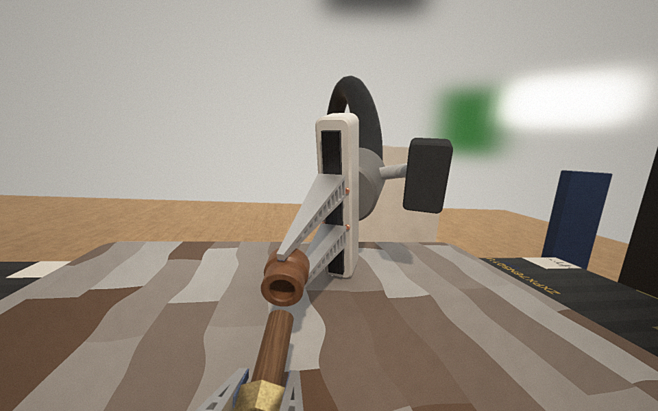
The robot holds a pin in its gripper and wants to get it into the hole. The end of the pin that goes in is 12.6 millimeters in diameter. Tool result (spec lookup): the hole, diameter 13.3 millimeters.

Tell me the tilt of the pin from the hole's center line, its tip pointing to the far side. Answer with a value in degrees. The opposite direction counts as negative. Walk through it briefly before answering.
If it were straight, the pin would be seen about 48° from end-on
It's seen about 55° from end-on
Its tail end leans 55 - 48 = 7° to the far side, so its tip points to the near side
Final answer: -7
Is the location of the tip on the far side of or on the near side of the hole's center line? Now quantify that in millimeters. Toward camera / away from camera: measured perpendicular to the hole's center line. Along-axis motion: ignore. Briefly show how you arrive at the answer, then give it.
Tip at (281, 317), hole at (281, 290)
Gap along the axis ≈ 9.6 mm
Pushed straight in, it lands at (284, 303)
Its miss has a component of 11.9 px to the far side
Scale that way ≈ 1.46 px/mm
Offset = 11.9 / 1.46 = 8.2 mm
Final answer: far side, 8.2 mm
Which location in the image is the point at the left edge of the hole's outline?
(269, 288)
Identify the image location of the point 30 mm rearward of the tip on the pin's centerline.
(266, 382)
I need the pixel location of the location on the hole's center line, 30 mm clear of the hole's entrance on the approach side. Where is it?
(268, 340)
